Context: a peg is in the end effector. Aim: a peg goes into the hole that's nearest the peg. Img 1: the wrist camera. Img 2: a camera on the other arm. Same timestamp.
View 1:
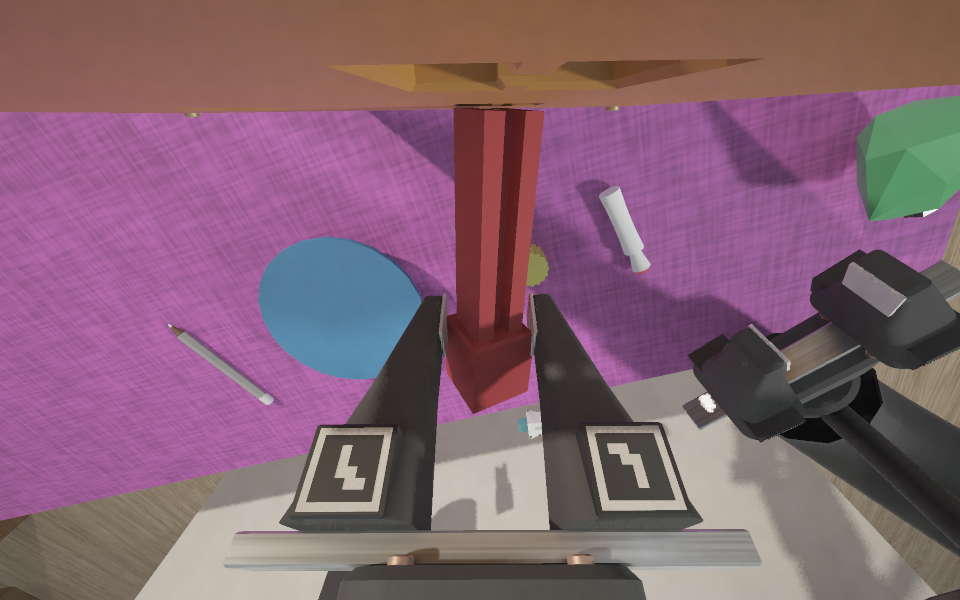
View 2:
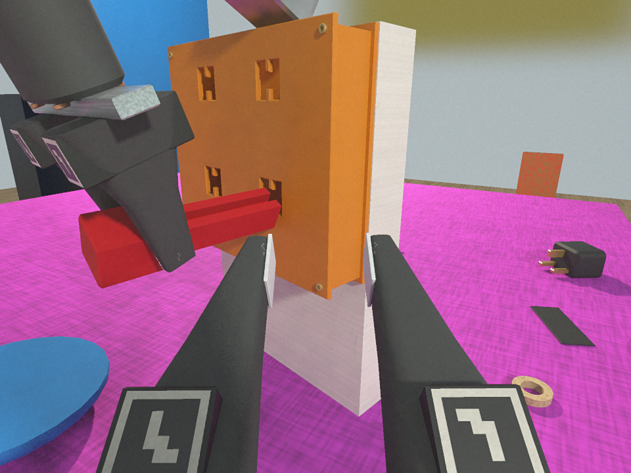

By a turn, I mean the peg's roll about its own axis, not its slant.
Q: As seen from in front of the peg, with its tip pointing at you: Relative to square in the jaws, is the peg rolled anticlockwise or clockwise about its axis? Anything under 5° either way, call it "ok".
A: anticlockwise
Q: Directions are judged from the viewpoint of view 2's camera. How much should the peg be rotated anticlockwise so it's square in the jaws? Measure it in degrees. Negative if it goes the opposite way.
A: +29
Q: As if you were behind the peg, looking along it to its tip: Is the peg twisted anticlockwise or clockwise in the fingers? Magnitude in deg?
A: 29° clockwise
